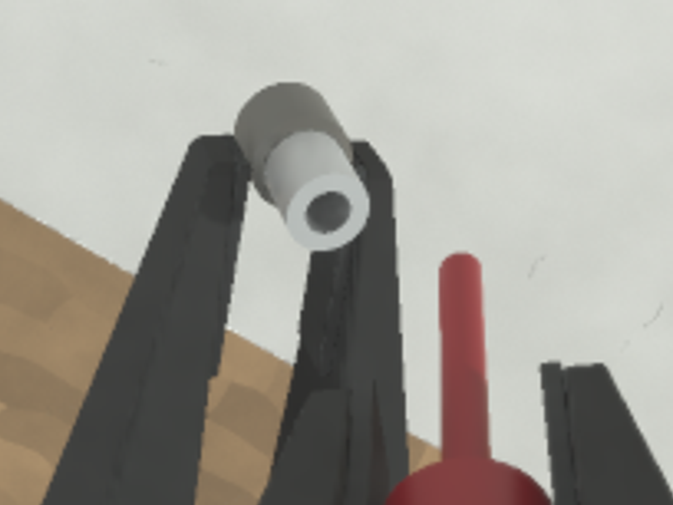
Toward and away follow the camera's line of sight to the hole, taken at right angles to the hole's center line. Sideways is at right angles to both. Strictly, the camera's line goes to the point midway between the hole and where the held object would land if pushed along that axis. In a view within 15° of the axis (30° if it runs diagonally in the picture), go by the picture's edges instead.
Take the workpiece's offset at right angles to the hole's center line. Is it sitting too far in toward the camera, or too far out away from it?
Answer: Too far in toward the camera

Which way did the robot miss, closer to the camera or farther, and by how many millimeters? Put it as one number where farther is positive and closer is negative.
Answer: -3.6 mm

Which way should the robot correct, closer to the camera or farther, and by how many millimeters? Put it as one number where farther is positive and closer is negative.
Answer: +3.6 mm

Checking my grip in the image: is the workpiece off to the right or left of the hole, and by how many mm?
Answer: Right, 9.5 mm

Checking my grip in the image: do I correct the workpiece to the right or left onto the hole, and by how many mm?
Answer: Left, 9.5 mm

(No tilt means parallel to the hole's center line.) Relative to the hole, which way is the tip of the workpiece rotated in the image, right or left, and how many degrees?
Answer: Right, 19 degrees
